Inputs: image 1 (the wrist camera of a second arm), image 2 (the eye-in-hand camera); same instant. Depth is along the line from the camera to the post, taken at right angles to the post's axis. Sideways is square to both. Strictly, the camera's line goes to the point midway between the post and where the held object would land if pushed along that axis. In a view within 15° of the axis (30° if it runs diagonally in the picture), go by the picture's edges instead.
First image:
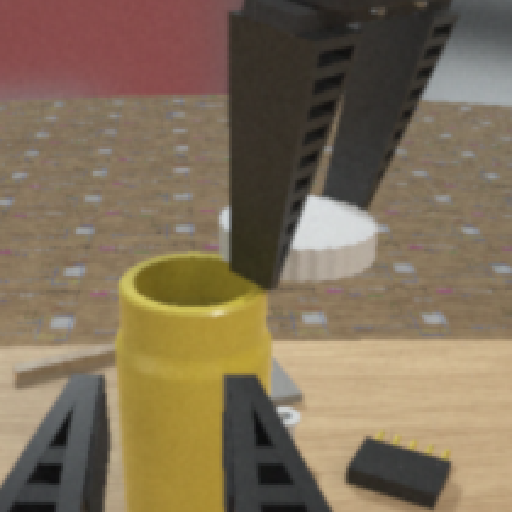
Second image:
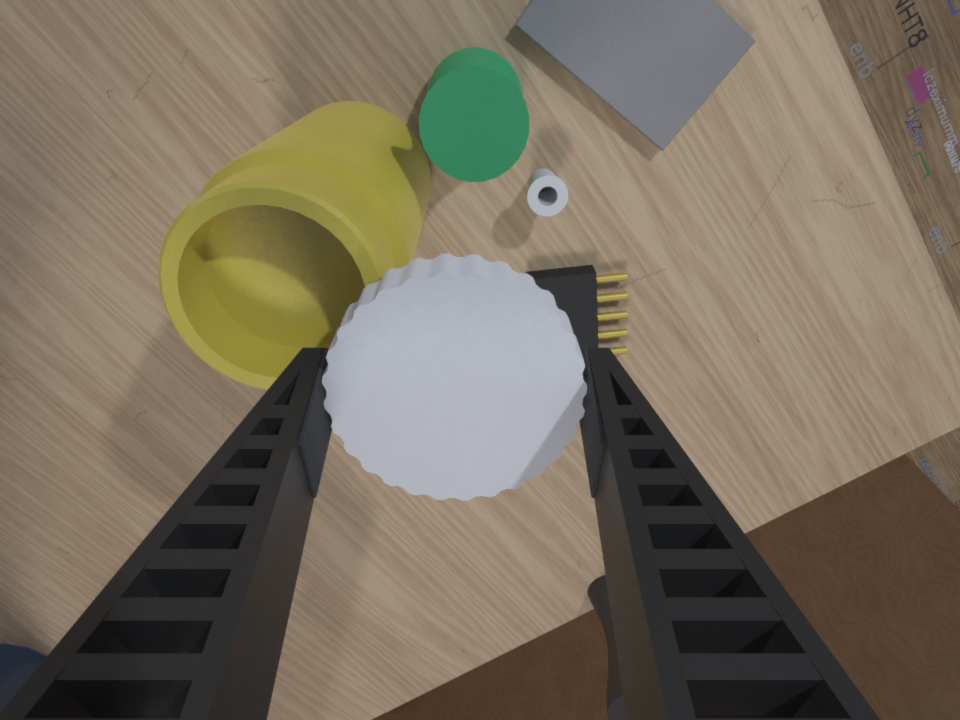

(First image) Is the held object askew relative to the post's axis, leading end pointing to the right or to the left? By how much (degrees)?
0 degrees
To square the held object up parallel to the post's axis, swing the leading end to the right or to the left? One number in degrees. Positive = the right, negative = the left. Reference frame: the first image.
0
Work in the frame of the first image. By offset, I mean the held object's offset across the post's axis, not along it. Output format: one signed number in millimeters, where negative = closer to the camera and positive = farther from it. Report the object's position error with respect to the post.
24.3
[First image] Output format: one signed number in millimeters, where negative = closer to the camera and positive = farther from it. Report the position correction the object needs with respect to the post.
-24.3
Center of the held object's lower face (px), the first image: (297, 249)
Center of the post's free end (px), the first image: (193, 280)
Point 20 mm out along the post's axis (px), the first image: (193, 223)
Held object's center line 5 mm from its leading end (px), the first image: (297, 236)
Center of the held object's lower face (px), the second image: (456, 371)
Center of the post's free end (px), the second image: (273, 297)
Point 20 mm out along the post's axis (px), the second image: (243, 338)
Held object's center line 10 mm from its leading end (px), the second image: (455, 394)
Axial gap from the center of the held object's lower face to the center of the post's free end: 1.9 mm
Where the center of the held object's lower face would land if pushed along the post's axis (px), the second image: (456, 367)
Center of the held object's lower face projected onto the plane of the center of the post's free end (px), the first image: (296, 254)
